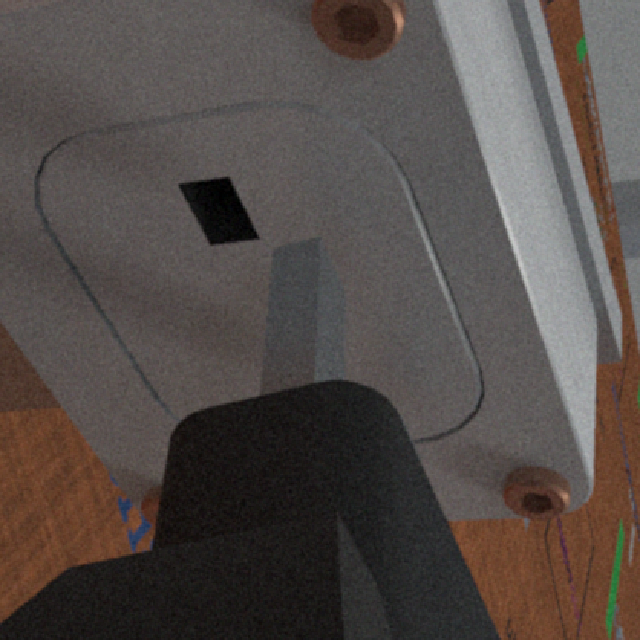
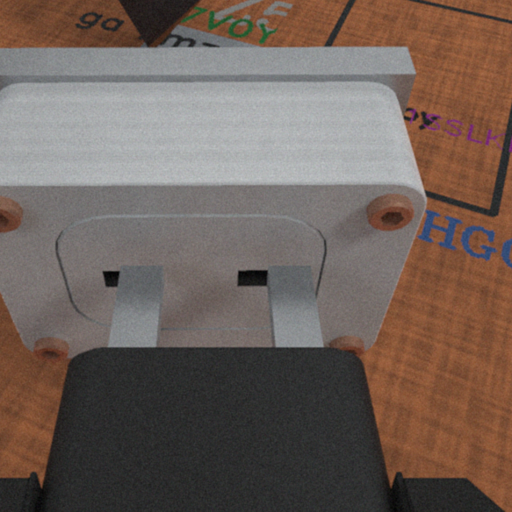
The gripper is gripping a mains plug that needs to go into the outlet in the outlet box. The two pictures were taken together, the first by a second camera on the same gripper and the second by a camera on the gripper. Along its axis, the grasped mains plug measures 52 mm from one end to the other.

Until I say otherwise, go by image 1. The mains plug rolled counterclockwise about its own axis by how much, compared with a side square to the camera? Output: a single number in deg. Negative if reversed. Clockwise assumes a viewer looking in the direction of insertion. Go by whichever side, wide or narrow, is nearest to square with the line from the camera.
19
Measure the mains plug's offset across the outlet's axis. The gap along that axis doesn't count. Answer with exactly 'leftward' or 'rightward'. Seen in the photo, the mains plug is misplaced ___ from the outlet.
rightward
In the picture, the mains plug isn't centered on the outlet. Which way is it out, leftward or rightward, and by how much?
Rightward, 9 mm
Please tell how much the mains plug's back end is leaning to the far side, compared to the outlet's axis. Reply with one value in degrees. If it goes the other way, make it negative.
-6
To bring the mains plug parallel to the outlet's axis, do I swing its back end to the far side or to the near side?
far side
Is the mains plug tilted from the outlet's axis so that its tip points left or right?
left
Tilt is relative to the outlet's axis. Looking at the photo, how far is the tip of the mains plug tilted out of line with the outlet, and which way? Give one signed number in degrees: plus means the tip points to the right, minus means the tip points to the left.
-9°
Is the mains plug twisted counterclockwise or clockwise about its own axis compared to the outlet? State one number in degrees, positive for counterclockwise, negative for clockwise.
0
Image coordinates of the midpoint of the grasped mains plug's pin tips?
[352, 357]
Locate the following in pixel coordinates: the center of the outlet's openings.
[266, 302]
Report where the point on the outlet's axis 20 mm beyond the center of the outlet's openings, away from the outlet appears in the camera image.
[205, 488]
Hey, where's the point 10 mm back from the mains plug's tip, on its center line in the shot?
[352, 447]
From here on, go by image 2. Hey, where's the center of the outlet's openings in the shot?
[192, 278]
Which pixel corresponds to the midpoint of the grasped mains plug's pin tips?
[215, 272]
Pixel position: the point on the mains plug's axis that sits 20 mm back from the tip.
[215, 386]
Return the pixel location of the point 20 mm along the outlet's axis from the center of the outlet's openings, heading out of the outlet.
[190, 395]
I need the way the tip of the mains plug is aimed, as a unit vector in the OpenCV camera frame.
[0.00, -0.60, 0.80]
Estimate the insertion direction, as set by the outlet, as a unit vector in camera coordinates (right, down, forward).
[-0.01, -0.74, 0.67]
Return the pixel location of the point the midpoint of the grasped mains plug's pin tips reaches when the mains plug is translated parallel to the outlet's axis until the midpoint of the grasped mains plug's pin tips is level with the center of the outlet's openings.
[215, 250]
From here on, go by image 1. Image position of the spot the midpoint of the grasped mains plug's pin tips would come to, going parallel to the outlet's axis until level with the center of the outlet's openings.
[361, 323]
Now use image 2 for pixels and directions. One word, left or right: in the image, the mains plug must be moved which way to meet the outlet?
left
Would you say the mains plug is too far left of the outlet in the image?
No
